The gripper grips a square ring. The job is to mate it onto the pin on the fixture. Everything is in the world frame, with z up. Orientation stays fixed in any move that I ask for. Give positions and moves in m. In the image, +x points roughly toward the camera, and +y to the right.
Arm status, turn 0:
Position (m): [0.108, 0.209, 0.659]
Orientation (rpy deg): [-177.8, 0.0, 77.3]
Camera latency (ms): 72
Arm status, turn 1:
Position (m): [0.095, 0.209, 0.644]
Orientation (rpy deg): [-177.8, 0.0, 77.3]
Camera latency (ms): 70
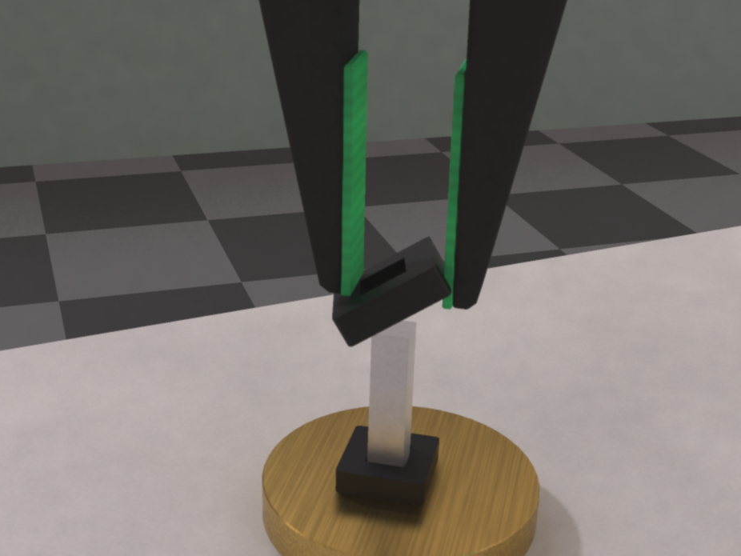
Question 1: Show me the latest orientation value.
[-177.8, 0.0, 77.3]

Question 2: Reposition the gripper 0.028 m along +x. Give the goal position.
[0.123, 0.209, 0.644]

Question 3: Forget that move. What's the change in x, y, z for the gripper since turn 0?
[-0.013, 0.000, -0.015]

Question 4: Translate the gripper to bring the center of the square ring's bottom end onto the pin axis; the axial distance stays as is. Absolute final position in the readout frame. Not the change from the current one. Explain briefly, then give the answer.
Now at [0.095, 0.209, 0.644]
Move by [-0.035, 0.001, 0.000]
x: 0.095 - 0.035 = 0.060
y: 0.209 + 0.001 = 0.210
z: 0.644 + 0.000 = 0.644
=> [0.060, 0.210, 0.644]
